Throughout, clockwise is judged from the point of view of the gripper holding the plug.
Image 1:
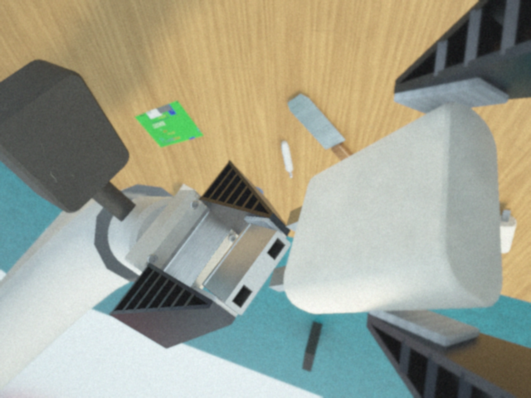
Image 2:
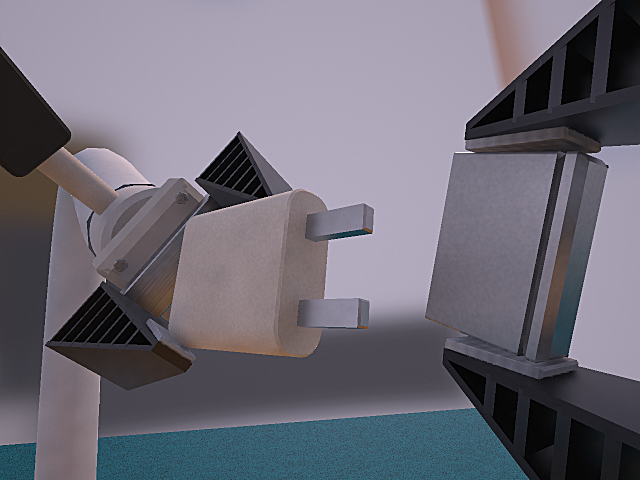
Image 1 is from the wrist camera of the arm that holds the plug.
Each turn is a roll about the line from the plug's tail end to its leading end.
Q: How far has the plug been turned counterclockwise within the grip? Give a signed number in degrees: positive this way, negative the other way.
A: -24
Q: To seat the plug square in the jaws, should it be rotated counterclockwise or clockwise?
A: Counterclockwise
